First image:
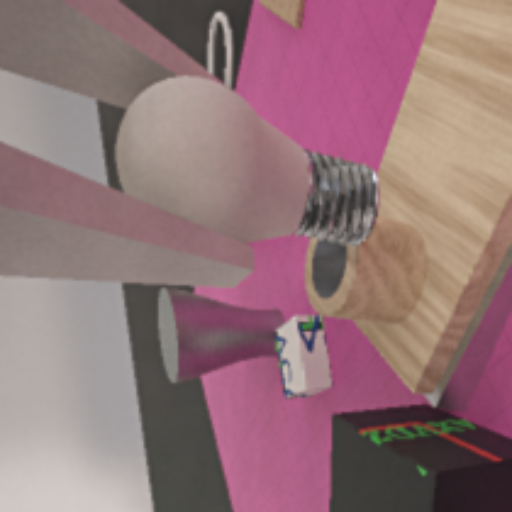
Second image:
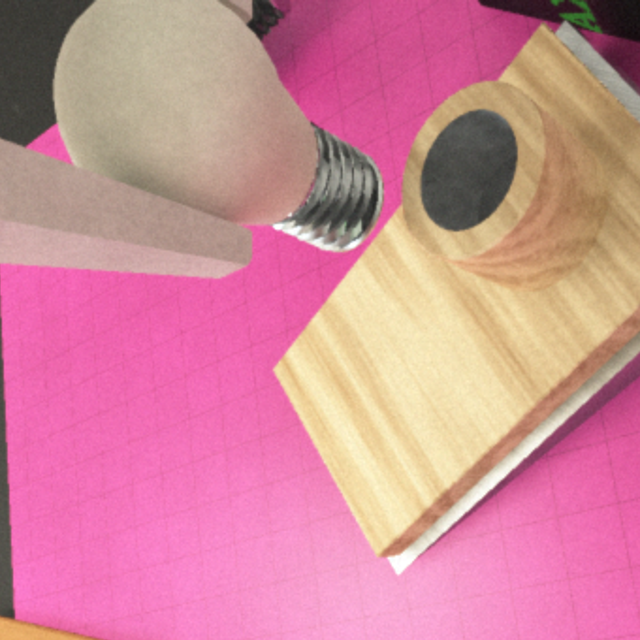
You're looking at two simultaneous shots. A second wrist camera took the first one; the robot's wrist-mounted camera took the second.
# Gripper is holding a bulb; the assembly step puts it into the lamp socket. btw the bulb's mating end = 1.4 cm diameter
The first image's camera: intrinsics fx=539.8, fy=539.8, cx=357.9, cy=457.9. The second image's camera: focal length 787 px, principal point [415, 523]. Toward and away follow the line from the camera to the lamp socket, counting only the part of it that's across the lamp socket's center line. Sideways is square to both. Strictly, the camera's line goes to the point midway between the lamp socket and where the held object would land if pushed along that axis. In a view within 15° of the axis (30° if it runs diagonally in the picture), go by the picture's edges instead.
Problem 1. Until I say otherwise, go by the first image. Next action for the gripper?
Tilt the bulb's rear end 2° toward the camera, pivoting on its leading end. Move the bulb 11.2 mm down in the image and 14.2 mm away from the camera. Then guide it straight in.
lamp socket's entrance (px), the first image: [328, 262]
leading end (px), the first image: [361, 207]
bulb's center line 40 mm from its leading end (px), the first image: [127, 154]
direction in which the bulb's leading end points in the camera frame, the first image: [0.86, -0.04, 0.51]
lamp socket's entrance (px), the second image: [466, 171]
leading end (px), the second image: [348, 204]
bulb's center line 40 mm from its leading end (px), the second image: [86, 70]
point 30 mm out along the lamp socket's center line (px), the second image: [295, 63]
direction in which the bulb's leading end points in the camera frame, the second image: [0.58, 0.00, 0.82]
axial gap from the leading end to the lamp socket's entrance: 3.0 mm
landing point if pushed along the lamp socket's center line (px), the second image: [362, 211]
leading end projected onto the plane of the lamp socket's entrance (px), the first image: [374, 210]
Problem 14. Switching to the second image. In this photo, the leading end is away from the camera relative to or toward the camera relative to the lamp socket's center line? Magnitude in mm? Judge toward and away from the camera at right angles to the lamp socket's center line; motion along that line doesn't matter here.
away, 14.6 mm
